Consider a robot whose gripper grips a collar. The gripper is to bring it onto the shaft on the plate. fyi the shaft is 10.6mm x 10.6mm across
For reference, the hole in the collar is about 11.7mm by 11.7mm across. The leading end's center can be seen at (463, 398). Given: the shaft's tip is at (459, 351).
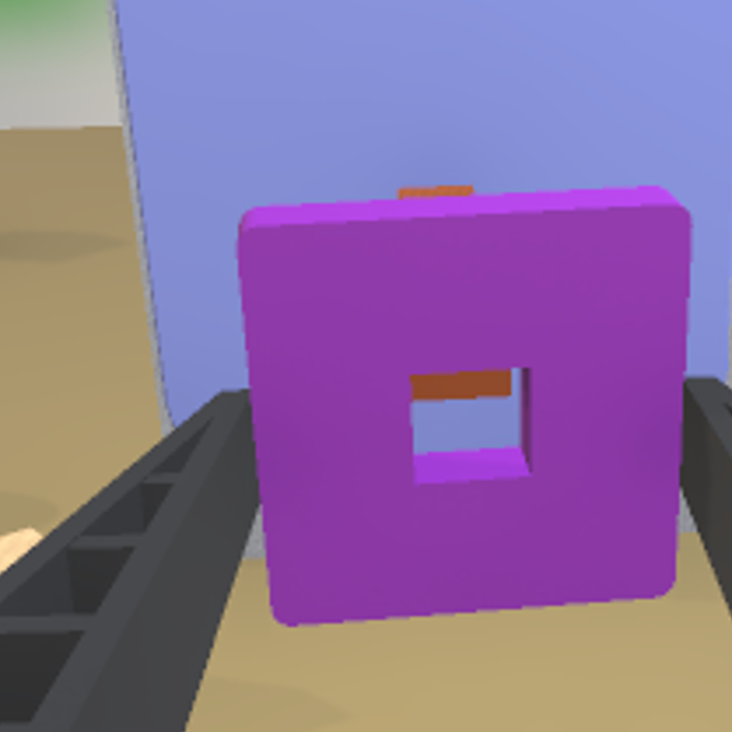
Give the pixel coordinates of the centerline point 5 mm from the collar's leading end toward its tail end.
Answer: (469, 417)

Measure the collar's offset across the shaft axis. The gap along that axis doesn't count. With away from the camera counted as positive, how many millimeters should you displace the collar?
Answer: -3.8 mm

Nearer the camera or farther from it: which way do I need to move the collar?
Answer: Nearer the camera.

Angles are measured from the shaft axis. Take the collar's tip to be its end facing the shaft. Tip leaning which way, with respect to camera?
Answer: Toward the camera.

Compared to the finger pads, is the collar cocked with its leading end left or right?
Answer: left

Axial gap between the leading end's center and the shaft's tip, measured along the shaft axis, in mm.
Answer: 3.9 mm

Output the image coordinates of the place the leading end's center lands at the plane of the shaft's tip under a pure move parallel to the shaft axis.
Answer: (461, 386)

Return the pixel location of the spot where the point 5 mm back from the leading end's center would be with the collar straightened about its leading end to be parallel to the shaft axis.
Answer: (466, 415)

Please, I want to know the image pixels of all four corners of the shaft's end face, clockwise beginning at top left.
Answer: (406, 304), (509, 299), (511, 396), (411, 401)

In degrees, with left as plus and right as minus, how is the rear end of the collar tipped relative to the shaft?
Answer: -3°

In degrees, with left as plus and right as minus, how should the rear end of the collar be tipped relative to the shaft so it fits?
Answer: +3°

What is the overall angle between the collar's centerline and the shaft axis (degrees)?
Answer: 4°
